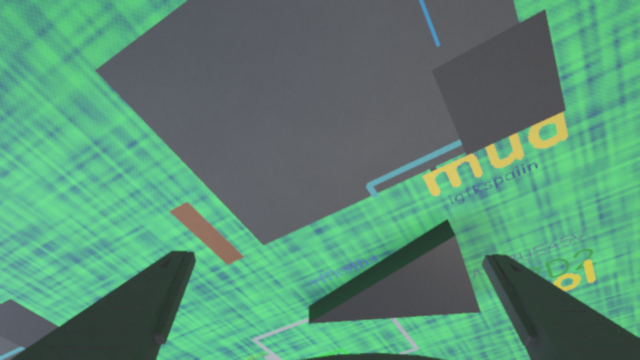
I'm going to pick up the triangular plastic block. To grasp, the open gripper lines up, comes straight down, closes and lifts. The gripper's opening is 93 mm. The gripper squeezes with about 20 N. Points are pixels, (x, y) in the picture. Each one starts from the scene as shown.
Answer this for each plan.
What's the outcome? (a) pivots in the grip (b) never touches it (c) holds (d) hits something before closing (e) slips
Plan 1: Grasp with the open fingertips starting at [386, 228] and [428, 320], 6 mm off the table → c
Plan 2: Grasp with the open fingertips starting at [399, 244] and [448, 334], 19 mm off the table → b
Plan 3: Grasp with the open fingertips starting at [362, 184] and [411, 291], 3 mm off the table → d
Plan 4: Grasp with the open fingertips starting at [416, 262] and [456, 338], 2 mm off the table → d
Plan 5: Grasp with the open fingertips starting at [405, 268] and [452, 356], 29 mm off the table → b
